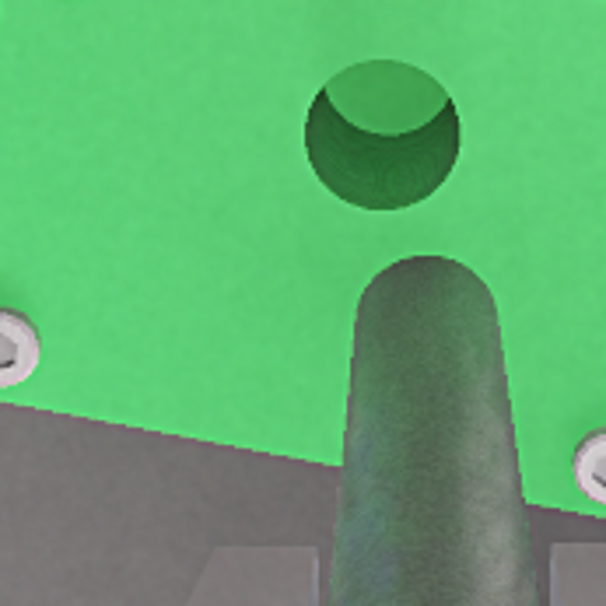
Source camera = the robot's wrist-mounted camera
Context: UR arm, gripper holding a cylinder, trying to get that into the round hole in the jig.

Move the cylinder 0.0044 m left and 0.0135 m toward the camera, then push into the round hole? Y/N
Yes. It's already straight, so go ahead.
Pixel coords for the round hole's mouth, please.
(382, 135)
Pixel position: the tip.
(426, 324)
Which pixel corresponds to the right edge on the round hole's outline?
(460, 138)
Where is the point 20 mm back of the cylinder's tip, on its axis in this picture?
(429, 426)
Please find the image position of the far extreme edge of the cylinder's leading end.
(424, 392)
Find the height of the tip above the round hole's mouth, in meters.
0.0092
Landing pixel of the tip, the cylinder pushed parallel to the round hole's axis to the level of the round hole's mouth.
(426, 284)
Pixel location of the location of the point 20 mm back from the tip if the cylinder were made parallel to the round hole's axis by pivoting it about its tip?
(427, 430)
